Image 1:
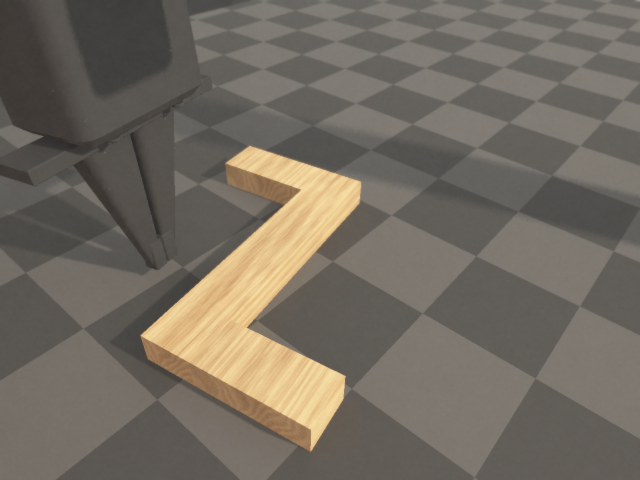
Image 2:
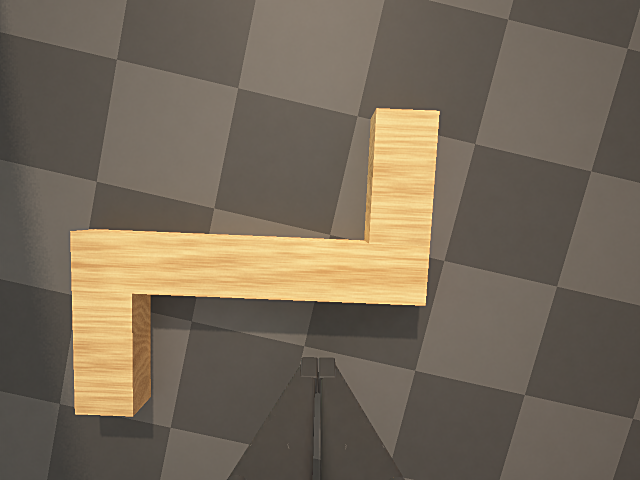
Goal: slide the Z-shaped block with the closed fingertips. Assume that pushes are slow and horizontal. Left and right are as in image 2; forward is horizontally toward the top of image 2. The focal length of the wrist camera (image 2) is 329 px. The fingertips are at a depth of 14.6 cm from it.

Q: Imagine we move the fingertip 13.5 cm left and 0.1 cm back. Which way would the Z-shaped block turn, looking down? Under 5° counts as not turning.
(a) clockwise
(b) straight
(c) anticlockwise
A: a

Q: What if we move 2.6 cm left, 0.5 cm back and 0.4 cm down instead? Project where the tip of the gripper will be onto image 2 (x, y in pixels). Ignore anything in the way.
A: (262, 371)

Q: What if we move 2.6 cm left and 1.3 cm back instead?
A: (259, 392)
